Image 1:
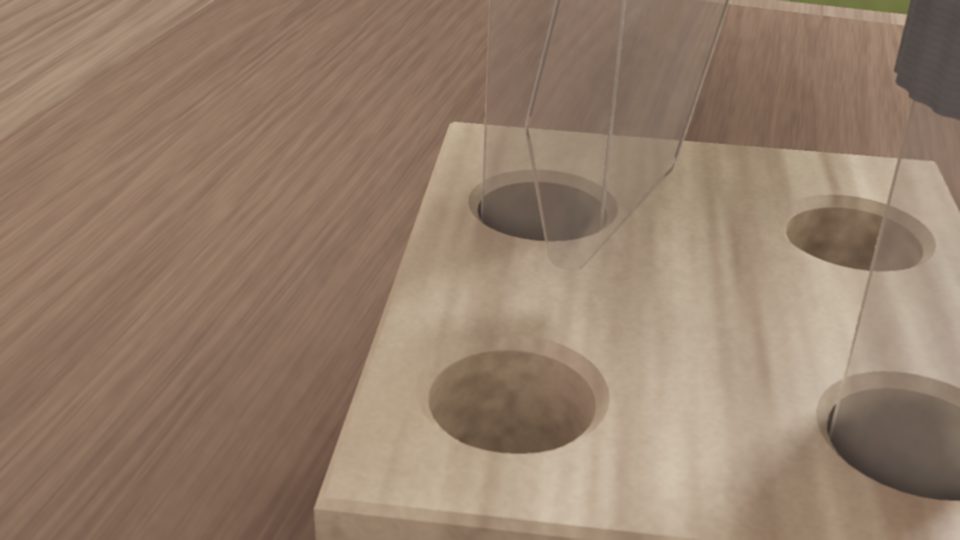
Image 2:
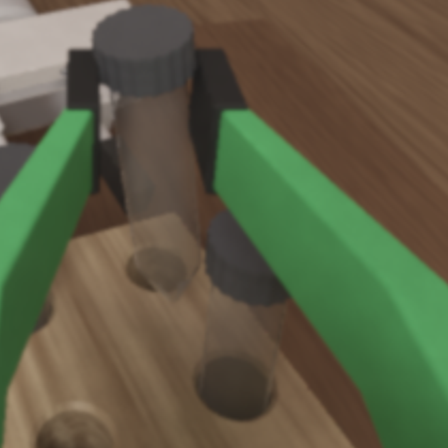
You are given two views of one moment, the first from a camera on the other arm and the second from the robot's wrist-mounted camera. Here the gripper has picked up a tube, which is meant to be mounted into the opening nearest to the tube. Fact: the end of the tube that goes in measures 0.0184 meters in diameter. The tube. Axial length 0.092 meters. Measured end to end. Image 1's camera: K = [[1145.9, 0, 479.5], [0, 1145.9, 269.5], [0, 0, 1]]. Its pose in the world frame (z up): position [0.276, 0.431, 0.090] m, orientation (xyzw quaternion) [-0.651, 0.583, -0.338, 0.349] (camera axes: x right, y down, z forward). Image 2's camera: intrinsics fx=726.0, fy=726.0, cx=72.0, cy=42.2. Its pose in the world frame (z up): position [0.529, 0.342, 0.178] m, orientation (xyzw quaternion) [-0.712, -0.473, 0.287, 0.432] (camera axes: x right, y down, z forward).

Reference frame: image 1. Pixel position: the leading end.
(566, 260)
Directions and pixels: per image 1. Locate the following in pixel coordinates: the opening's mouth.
(512, 389)
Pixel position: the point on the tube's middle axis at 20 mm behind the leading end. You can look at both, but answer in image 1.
(608, 116)
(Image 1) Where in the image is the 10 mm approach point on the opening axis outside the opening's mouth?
(517, 318)
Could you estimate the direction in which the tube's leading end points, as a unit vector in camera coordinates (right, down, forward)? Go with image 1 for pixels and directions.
[-0.21, 0.84, 0.51]
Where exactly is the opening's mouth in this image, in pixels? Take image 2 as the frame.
(156, 265)
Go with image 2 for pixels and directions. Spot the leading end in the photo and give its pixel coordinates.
(172, 296)
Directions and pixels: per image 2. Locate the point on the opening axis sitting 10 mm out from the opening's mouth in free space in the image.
(158, 242)
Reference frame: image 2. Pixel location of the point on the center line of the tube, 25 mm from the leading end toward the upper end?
(165, 236)
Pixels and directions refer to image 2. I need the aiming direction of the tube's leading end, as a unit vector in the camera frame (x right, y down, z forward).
[0.15, 0.83, 0.53]
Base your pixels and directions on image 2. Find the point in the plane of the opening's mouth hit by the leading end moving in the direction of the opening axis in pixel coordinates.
(171, 312)
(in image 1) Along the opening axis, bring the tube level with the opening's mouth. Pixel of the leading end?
(562, 306)
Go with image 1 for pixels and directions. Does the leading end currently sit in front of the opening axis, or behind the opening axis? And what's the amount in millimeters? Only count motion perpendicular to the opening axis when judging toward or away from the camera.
Behind, 18.3 mm
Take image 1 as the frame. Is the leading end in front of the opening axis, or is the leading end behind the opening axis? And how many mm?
Behind, 18.3 mm
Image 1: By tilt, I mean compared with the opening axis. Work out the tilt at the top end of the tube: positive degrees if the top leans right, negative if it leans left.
+10°
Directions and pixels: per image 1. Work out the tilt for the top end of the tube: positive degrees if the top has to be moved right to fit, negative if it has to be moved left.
-10°
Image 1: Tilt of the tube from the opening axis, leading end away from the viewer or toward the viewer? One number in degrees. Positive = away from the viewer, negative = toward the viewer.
-1
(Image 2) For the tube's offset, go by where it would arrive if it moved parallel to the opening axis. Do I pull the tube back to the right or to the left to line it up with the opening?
left
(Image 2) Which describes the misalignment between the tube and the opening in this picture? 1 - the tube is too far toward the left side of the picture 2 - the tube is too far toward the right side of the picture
2
